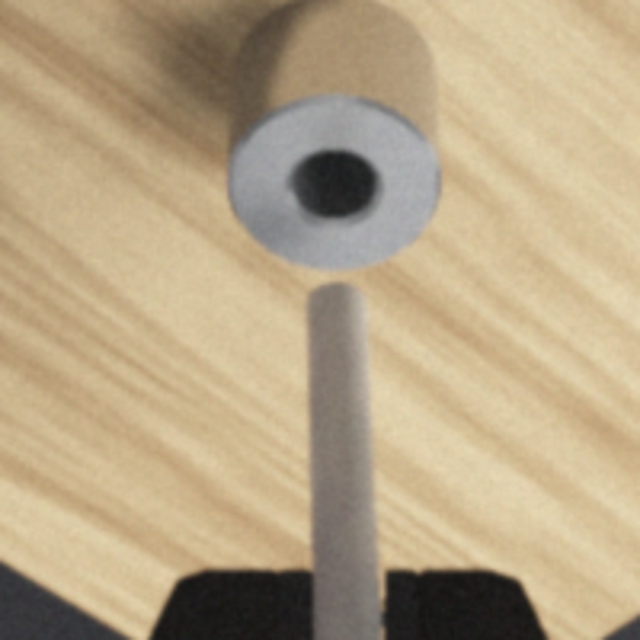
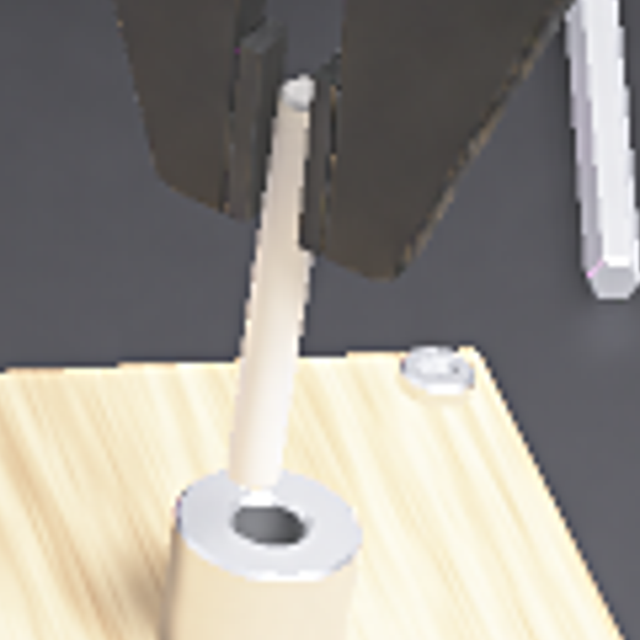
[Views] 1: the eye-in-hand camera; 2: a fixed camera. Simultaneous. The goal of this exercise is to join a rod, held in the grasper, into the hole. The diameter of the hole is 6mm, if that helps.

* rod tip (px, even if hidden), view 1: [335, 300]
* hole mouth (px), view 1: [334, 189]
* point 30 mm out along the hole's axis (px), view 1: [332, 484]
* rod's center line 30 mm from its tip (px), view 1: [347, 628]
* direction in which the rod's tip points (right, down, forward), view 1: [-0.03, -0.77, 0.63]
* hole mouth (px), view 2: [268, 520]
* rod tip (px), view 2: [251, 476]
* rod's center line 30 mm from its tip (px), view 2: [295, 174]
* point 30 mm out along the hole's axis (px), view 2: [313, 210]
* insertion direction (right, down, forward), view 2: [-0.07, 0.89, 0.45]
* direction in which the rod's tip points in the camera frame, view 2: [-0.06, 0.86, 0.50]
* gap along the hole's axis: 6.8 mm
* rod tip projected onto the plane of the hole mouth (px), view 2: [241, 545]
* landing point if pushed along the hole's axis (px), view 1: [336, 239]

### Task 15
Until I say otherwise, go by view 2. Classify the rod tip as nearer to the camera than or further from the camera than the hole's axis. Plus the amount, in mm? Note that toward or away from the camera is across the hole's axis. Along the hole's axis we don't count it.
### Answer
nearer, 4.0 mm

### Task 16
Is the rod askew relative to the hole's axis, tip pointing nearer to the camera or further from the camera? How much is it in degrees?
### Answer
further, 3.3 deg

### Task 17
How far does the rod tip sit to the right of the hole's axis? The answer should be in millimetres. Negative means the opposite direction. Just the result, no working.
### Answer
-1.8

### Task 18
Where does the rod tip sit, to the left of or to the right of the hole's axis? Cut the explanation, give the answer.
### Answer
left
